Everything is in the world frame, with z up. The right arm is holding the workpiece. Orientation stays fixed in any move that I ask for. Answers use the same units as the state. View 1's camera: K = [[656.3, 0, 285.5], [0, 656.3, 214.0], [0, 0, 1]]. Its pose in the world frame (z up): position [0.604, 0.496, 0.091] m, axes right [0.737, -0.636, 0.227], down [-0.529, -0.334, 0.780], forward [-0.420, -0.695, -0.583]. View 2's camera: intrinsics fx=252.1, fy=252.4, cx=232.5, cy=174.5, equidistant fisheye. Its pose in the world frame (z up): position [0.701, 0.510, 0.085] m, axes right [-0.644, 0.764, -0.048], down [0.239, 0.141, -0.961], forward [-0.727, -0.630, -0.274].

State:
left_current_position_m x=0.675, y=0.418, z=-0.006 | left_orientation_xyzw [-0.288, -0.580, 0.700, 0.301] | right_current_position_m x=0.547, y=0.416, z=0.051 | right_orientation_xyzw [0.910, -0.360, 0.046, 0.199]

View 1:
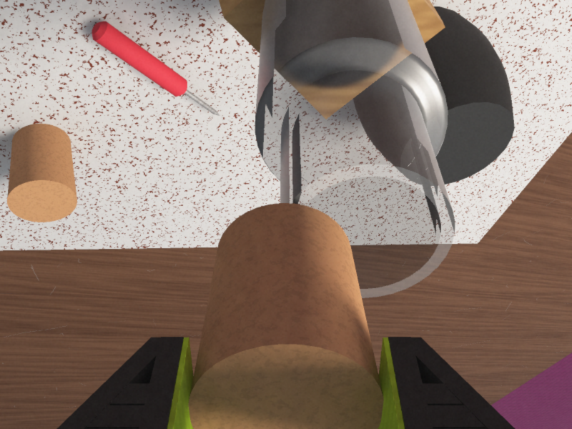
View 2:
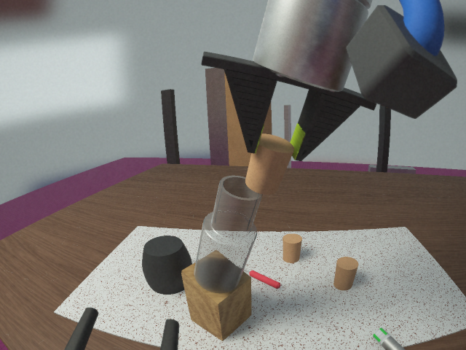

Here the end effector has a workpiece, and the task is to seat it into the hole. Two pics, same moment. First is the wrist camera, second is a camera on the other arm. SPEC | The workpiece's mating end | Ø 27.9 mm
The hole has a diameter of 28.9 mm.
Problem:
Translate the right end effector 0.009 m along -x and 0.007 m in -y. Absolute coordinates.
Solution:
x=0.538, y=0.409, z=0.051
